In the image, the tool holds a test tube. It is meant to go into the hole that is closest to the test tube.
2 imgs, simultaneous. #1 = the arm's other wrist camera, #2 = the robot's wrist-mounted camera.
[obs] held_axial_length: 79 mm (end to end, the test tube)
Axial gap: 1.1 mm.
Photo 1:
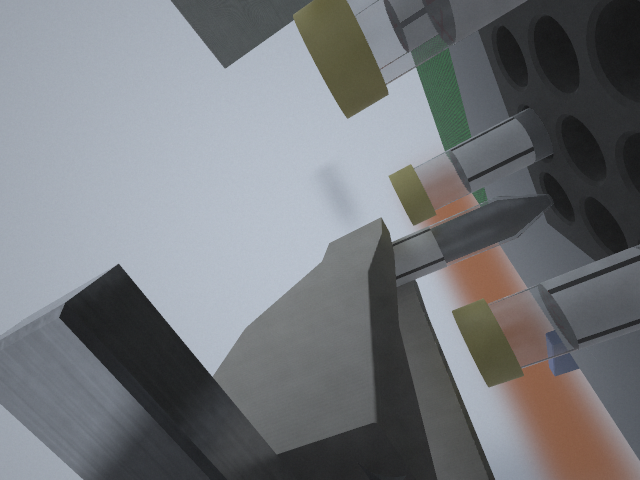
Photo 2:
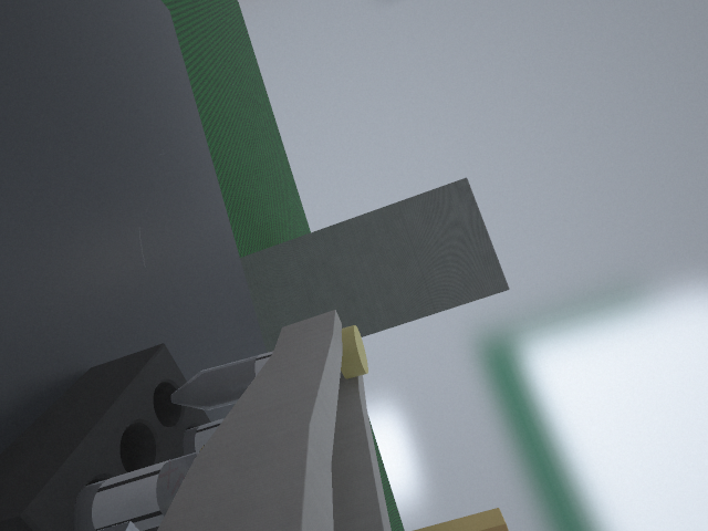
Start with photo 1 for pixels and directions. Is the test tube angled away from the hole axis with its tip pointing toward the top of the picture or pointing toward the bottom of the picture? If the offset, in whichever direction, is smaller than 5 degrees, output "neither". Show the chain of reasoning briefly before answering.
Tip at [550, 199]
50 mm back along its center line: [409, 258]
If it were straight, that would be at [411, 261]
The difference has a component of 3.8 px toward the top of the picture
At about 2.75 px/mm, that's 3.8 / 2.75 = 1.4 mm
Its rear end leans asin(1.4 / 50) = 2° that way, so its tip points toward the bottom of the picture
Final answer: neither
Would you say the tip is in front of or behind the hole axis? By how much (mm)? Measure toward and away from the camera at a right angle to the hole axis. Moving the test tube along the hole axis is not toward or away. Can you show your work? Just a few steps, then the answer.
Photo 1: tip at [550, 199], hole at [556, 198]
Photo 2: tip at [173, 398], hole at [169, 403]
Let g be the gap along the axis, d the offset away from photo 1's camera, and s the offset downward in photo 1
s ≈ -0.6 mm
In photo 1 it looks 1.6 mm out along the axis: 0.96 g + 0.28 d = 1.6
In photo 2 it looks -1.4 mm across the axis (down is positive): -0.87 d - 0.5 s = -1.4
Solving: g = 1.1 mm, d = 2.0 mm
Final answer: Behind, 2.0 mm
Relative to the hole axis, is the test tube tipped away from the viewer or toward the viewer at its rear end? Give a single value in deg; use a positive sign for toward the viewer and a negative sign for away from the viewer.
+2
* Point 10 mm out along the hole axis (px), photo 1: [525, 212]
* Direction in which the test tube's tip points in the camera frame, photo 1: [0.88, -0.41, -0.24]
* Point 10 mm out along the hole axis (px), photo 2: [192, 396]
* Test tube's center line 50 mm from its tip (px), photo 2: [289, 367]
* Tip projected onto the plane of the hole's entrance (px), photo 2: [171, 399]
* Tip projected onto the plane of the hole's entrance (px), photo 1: [553, 197]
